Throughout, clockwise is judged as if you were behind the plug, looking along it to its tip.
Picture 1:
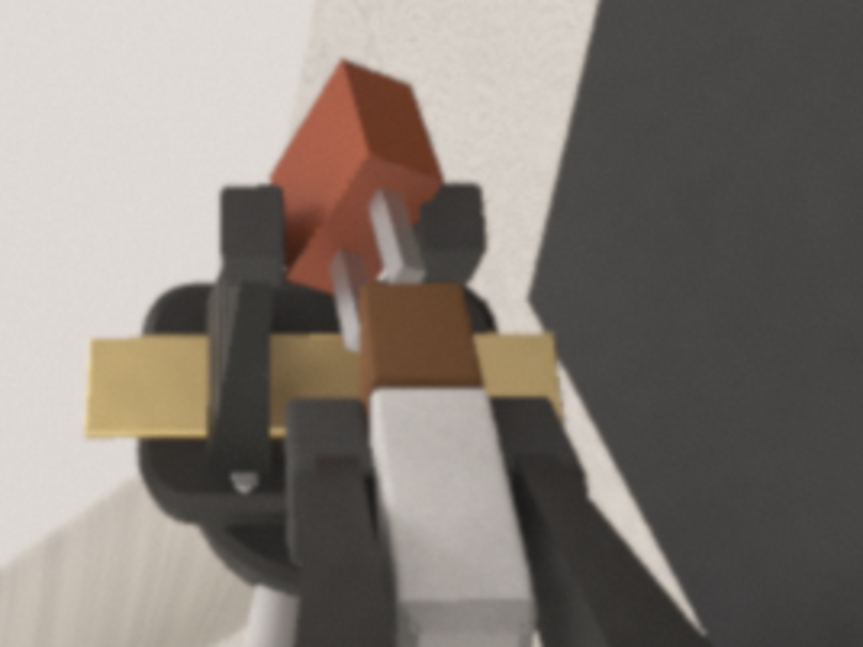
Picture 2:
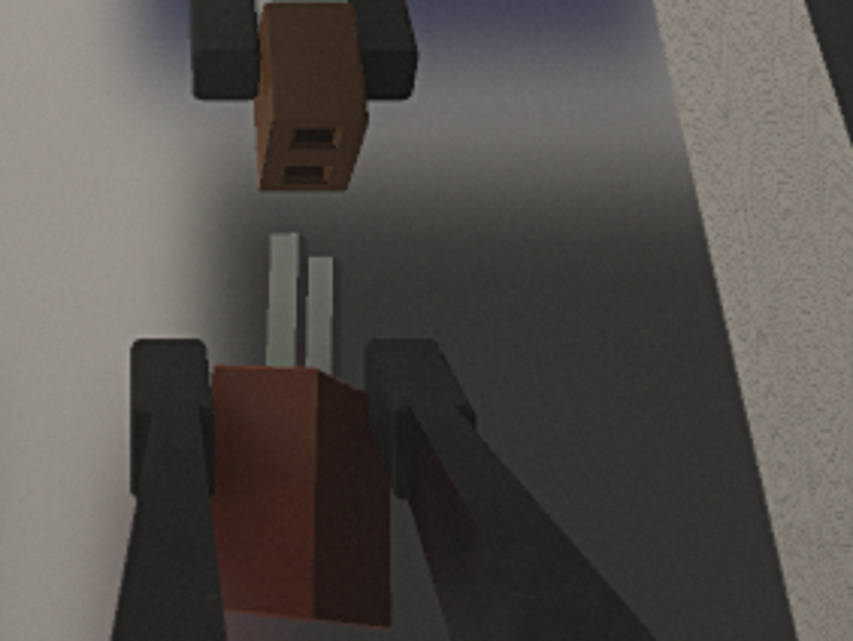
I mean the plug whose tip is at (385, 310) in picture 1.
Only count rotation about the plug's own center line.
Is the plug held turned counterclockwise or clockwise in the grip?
counterclockwise

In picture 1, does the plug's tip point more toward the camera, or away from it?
toward
